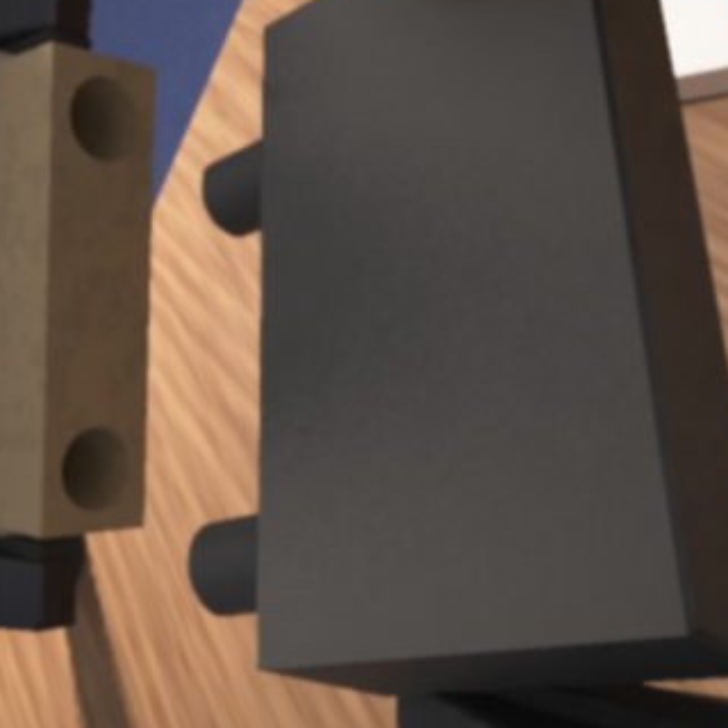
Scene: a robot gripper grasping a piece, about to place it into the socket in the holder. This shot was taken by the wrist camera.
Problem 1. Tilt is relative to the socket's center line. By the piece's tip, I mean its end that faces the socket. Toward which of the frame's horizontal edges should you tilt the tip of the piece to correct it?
Toward the top edge
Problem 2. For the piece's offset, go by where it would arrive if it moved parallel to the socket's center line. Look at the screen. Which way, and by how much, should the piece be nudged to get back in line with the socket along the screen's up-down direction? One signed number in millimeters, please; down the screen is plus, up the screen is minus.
-6.8 mm
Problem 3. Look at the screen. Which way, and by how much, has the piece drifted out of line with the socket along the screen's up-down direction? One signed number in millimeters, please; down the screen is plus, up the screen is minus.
+6.8 mm
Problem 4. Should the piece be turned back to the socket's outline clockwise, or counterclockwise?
counterclockwise
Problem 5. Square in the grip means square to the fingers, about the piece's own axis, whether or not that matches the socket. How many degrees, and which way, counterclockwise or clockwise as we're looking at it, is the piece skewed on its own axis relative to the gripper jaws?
23 degrees clockwise
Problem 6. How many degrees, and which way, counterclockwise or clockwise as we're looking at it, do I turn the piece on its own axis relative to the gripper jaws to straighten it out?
23 degrees counterclockwise
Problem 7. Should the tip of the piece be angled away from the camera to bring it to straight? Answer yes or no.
yes
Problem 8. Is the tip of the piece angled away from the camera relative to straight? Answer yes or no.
no
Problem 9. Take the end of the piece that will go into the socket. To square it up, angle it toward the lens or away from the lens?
Away from the lens
